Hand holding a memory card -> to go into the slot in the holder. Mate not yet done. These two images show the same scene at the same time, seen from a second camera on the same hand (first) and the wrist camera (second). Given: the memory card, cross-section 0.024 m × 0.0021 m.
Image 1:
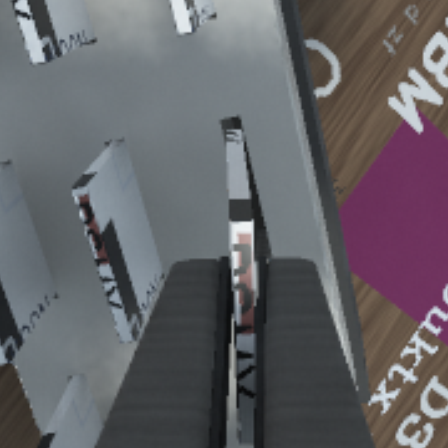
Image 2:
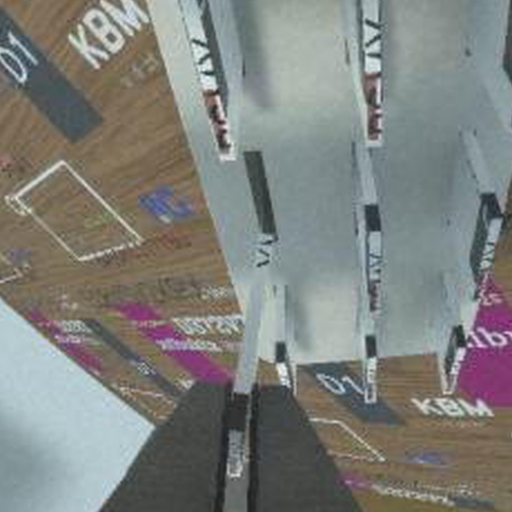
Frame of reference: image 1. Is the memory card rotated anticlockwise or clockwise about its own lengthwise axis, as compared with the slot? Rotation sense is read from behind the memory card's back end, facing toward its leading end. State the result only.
clockwise
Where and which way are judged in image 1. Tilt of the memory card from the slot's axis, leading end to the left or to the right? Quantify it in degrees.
left, 6°
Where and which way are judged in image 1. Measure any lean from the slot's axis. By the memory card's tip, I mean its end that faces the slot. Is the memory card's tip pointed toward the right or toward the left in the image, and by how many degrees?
Toward the left, 6°
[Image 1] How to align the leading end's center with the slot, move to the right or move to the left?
right
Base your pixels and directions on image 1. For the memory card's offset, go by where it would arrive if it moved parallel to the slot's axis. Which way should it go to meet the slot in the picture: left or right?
Right
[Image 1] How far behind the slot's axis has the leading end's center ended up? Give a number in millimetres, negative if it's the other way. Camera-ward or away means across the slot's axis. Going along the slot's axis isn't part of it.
-3
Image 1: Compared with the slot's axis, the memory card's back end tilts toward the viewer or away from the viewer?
toward
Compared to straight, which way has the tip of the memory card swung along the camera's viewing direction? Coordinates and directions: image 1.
Away from the camera
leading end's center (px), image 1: (236,213)
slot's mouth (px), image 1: (247,191)
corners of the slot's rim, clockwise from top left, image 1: (219,119), (239,115), (273,258), (254,262)
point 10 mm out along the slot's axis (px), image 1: (242,215)
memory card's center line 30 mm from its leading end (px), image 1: (244,327)
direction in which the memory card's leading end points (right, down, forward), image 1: [-0.11, -0.28, 0.95]
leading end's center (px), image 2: (262,276)
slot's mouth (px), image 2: (262,200)
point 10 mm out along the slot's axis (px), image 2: (261,242)
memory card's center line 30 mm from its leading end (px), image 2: (236,443)
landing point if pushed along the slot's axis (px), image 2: (263,210)
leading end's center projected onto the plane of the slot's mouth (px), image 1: (244,175)
